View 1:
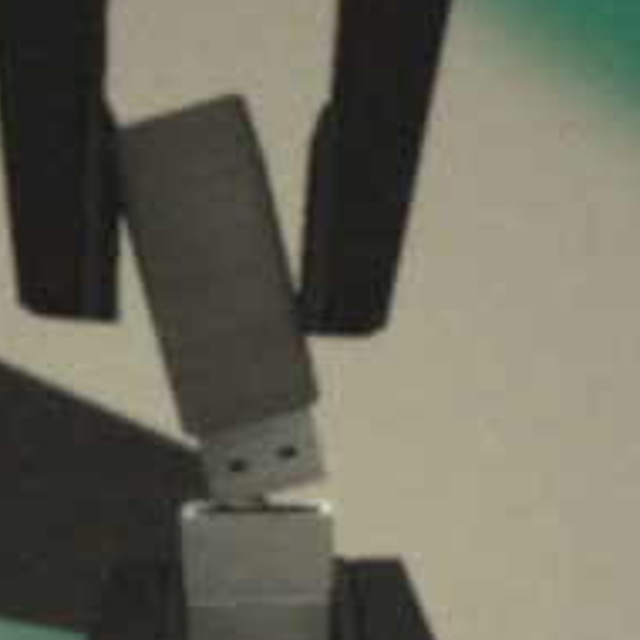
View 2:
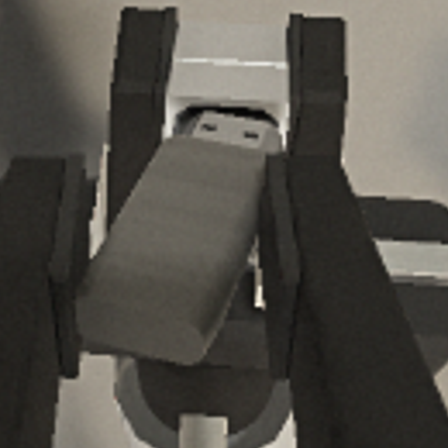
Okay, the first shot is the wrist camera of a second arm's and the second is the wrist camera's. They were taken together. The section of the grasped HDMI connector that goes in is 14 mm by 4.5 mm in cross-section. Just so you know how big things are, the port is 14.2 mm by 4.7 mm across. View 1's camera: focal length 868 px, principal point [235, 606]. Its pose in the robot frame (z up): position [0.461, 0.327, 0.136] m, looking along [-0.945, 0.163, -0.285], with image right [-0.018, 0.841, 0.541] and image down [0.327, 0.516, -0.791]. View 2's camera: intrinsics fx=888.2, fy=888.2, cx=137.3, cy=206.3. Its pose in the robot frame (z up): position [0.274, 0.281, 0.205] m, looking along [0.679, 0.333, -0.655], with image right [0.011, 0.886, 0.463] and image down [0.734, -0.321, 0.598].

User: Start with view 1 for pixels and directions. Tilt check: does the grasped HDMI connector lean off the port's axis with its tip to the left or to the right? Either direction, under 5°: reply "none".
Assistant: Right

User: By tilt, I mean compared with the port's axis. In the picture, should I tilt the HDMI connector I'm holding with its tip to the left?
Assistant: Yes

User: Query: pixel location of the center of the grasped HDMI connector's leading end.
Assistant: [270, 491]

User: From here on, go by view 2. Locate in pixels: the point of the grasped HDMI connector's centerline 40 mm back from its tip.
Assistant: [144, 313]

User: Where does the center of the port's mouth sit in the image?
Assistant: [225, 123]

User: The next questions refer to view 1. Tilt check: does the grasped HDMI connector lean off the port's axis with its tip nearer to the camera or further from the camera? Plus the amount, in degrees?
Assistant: Nearer, 0.5°

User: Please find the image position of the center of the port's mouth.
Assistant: [257, 508]

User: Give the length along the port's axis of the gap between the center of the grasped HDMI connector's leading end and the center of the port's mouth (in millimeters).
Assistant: 2.1 mm

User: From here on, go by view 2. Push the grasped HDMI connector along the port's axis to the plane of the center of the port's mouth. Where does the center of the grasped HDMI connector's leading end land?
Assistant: [237, 120]

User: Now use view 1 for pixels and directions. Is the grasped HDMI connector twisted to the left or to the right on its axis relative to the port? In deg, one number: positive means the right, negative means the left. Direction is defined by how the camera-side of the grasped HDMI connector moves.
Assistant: +1.3

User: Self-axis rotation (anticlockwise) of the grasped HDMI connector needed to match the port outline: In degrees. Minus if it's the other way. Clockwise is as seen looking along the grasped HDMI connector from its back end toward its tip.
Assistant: -1.3

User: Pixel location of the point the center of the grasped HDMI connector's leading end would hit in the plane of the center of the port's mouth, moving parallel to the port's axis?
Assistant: [270, 507]

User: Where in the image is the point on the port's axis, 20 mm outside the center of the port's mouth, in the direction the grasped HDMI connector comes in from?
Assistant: [255, 340]

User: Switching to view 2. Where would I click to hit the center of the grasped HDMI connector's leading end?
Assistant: [236, 128]

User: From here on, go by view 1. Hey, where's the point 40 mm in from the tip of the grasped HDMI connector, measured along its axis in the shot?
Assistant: [182, 147]

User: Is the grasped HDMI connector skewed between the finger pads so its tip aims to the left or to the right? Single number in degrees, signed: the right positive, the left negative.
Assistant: +18.4

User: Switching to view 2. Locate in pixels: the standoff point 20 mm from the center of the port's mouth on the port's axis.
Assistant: [220, 209]
